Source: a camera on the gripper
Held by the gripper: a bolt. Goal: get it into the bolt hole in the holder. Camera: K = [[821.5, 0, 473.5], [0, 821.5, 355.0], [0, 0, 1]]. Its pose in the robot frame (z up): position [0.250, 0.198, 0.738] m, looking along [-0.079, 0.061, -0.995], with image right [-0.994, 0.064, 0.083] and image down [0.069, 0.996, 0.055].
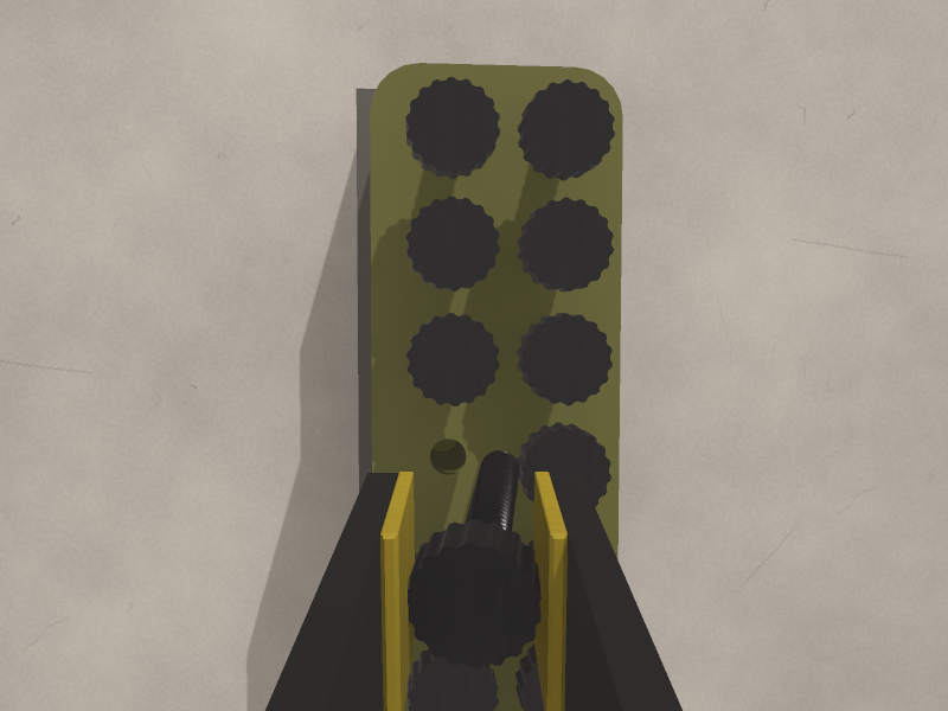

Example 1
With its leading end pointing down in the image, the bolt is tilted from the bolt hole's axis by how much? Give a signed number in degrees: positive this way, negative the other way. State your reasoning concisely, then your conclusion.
Leading end at x=500, y=468
30 mm back along its center line: x=480, y=566
If it were straight, that would be at x=530, y=519
The difference has a component of 48.1 px down in the image
At about 8.73 px/mm, that's 48.1 / 8.73 = 5.5 mm
Its back end leans asin(5.5 / 30) = 11° that way, so its leading end points up in the image
Answer: -11
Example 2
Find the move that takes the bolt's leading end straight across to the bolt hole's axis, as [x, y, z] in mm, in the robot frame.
[6.8, 1.5, 0.0]
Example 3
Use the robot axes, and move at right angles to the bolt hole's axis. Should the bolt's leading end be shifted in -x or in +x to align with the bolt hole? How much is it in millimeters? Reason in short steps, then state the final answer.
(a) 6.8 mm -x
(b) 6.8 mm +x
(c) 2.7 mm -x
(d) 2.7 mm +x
Move right ≈ -6.7 mm, along [-1.00, 0.06, 0.00]
Move down in the image ≈ 1.9 mm, along [0.06, 1.00, 0.00]
x: -6.7 × -1.0 + 1.9 × 0.06 = 6.8 mm
Answer: b
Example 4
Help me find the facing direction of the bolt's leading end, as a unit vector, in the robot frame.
[-0.20, -0.17, -0.97]
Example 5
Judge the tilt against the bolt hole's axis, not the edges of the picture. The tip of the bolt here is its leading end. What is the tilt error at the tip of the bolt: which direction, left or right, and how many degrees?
Right, 11°
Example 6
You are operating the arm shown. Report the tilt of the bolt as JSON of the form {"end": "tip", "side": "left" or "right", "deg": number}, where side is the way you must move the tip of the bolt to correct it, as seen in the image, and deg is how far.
{"end": "tip", "side": "left", "deg": 11}
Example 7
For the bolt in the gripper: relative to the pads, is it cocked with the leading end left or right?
right
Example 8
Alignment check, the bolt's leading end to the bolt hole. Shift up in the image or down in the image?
down
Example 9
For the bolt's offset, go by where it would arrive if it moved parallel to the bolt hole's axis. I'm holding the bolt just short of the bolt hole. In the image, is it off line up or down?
up
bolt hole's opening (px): x=448, y=456
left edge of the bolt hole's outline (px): x=430, y=456
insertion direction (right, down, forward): [-0.08, -0.06, 0.99]
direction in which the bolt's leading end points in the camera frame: [0.10, -0.24, 0.97]
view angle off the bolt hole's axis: 11 degrees
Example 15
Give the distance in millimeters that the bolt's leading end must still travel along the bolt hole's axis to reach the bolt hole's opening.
Can't tell exactly when looking along the axis: about 17 to 32 mm. A side view would settle it.
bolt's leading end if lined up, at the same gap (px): x=455, y=481
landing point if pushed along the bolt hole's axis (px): x=486, y=445
